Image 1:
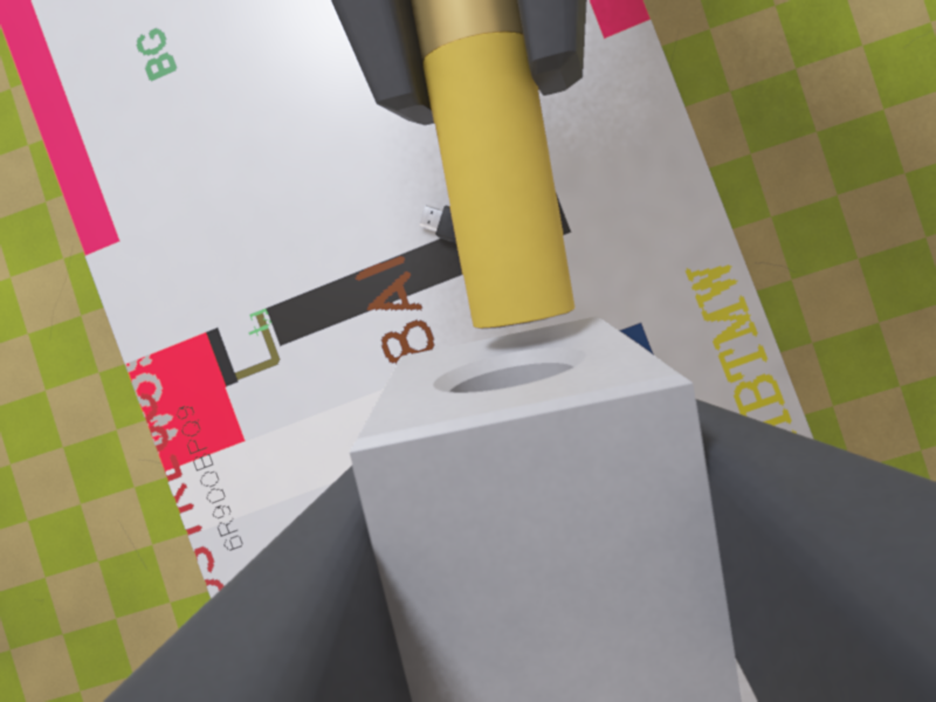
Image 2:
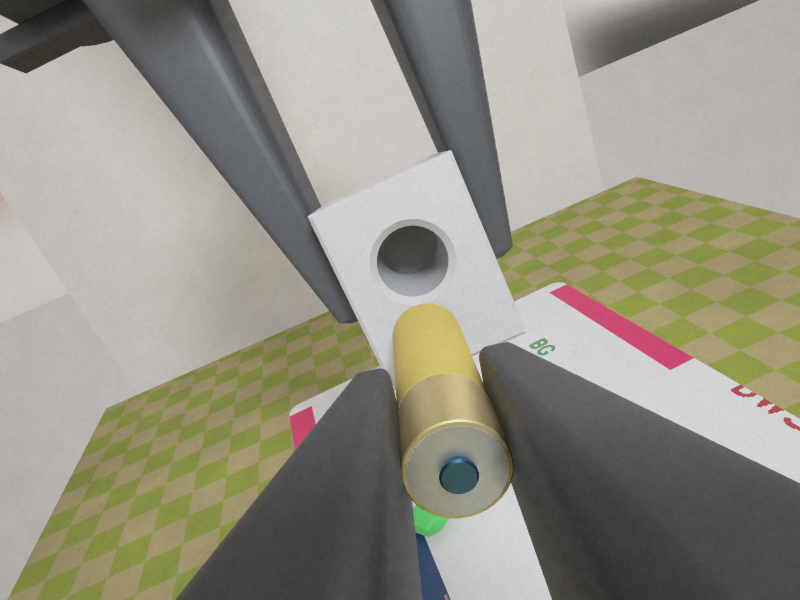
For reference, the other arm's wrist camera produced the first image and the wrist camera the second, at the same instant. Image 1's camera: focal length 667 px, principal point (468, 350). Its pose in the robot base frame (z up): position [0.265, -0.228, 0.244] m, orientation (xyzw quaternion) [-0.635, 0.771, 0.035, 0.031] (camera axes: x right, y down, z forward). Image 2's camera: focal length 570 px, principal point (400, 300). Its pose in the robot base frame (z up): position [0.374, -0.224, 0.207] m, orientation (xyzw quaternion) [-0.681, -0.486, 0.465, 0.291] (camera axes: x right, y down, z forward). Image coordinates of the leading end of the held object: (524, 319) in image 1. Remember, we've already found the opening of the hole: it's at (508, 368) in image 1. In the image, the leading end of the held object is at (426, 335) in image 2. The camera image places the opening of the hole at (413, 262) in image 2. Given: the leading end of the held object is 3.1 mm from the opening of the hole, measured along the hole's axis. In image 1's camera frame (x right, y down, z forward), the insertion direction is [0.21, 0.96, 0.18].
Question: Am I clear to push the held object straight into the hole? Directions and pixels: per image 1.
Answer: No. Tilt the held object's rear end 3 degrees closer to the camera, pivoting on its tip. Move the held object 3 mm left and 15 mm closer to the camera. Then push it straight in.
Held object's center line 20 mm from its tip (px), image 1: (498, 173)
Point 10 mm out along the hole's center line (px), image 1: (491, 285)
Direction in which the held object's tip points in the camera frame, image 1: [0.19, 0.97, 0.13]
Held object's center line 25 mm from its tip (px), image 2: (438, 386)
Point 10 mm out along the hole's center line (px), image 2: (415, 271)
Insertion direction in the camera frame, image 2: [-0.03, -0.23, 0.97]
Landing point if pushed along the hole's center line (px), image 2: (425, 331)
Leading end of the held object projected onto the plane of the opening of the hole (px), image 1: (528, 341)
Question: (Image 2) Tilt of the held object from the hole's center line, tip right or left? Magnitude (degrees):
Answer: 0 degrees
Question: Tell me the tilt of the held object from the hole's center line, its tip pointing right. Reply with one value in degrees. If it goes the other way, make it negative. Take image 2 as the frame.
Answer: 0
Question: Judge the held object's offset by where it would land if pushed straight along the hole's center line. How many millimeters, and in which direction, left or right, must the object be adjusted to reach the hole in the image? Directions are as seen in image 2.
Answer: 3 mm, left
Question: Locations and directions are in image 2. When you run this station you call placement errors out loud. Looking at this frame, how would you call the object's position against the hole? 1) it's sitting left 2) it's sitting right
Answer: 2
